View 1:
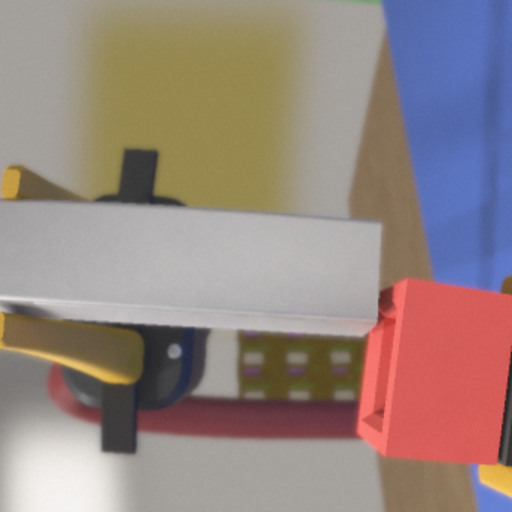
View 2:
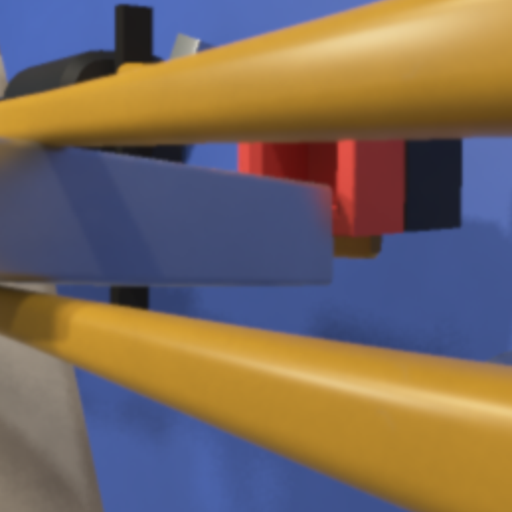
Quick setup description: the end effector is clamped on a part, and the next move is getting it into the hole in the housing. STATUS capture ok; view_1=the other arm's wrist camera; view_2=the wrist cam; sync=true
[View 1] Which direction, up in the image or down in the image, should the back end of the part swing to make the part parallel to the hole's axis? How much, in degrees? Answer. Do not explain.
4° up
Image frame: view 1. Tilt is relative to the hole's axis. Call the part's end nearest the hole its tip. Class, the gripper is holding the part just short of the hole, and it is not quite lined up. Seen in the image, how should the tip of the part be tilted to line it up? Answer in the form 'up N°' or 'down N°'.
down 4°
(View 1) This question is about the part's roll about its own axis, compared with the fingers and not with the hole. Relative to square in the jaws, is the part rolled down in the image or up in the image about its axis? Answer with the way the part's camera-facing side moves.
up
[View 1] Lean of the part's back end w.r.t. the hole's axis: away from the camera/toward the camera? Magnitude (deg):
1° away
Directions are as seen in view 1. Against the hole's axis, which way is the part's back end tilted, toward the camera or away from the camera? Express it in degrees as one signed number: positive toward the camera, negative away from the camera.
-1
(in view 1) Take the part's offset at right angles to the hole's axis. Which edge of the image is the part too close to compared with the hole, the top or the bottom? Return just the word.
top
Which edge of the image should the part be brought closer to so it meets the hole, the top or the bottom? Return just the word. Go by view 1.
bottom
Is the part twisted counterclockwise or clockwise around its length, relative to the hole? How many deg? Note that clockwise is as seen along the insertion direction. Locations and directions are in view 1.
6° counterclockwise
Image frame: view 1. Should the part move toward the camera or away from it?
toward
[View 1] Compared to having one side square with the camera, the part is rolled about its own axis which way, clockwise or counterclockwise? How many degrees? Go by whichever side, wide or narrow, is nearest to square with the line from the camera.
12° counterclockwise
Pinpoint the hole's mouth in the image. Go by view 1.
(378, 364)
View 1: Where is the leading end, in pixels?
(371, 281)
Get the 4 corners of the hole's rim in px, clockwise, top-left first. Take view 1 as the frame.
(375, 315), (395, 310), (381, 421), (363, 411)
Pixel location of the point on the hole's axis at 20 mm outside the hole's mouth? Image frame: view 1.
(275, 351)
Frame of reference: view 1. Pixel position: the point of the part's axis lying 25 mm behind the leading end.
(245, 273)
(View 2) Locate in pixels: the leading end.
(292, 237)
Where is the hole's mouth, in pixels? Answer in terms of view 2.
(293, 158)
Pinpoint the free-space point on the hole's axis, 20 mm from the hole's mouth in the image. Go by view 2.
(232, 156)
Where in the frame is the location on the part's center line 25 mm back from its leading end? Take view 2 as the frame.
(215, 232)
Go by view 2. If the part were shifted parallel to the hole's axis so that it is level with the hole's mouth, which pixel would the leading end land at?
(301, 236)
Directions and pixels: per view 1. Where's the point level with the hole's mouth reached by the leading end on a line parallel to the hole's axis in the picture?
(386, 284)
